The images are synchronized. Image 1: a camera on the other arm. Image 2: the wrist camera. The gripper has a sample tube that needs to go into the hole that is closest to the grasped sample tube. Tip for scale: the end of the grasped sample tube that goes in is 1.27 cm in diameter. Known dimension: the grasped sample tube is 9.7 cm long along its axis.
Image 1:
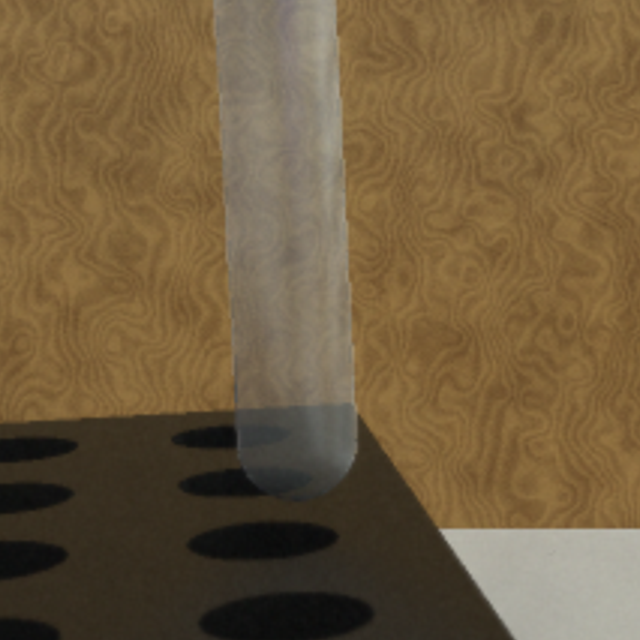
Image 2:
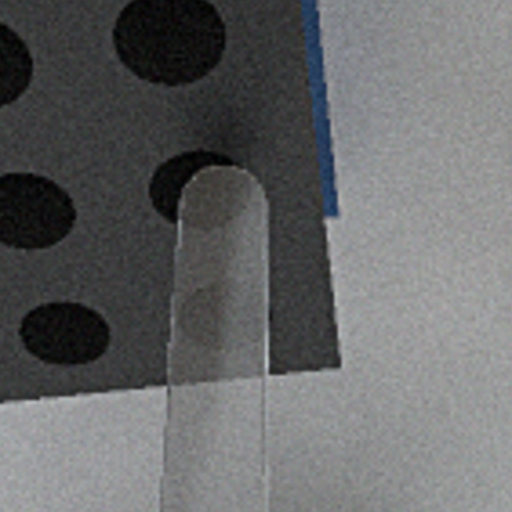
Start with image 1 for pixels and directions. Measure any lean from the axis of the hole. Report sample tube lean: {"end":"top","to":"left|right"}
{"end":"top","to":"left"}
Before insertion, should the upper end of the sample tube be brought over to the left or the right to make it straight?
right
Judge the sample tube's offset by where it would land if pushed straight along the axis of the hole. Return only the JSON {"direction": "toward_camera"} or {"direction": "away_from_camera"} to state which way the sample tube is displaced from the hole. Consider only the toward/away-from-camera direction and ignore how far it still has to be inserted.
{"direction": "away_from_camera"}
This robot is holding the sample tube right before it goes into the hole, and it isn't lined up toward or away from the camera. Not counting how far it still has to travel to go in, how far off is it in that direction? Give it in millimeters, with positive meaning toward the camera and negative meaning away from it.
-4 mm
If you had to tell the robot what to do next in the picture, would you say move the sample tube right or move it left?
I'd say move it left.
